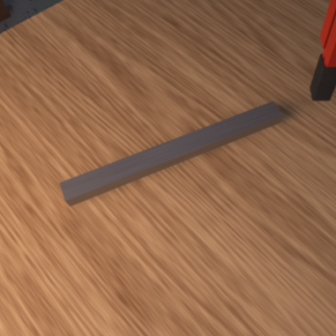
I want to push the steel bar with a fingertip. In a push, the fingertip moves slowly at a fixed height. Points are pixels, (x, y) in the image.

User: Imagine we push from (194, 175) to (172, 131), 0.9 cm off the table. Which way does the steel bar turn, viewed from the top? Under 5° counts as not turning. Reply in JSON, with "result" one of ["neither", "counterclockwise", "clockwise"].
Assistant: {"result": "counterclockwise"}
